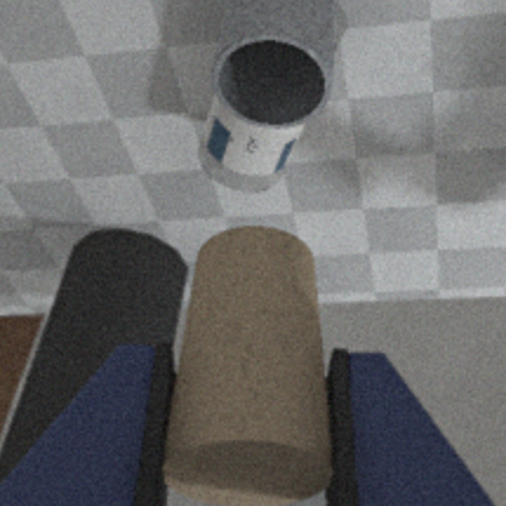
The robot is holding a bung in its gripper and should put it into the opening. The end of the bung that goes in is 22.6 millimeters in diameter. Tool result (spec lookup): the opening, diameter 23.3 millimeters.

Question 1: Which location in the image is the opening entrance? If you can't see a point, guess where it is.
(271, 84)
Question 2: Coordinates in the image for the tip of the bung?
(255, 263)
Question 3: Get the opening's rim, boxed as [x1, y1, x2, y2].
[218, 40, 325, 124]
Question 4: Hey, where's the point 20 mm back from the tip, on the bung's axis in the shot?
(251, 366)
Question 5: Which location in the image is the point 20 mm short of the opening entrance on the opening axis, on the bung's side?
(263, 147)
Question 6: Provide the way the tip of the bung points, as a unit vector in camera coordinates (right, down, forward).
[0.00, -0.71, 0.70]
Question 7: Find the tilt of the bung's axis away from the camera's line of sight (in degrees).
53.3
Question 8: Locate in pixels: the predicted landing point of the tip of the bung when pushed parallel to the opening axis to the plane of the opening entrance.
(276, 98)
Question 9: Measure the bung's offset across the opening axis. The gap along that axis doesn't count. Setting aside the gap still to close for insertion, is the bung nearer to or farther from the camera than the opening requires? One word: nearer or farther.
farther
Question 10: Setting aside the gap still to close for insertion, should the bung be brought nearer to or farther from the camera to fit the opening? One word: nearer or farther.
nearer
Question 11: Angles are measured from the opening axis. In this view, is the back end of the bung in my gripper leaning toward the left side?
No
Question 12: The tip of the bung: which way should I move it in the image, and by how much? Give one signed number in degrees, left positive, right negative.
-4.0°
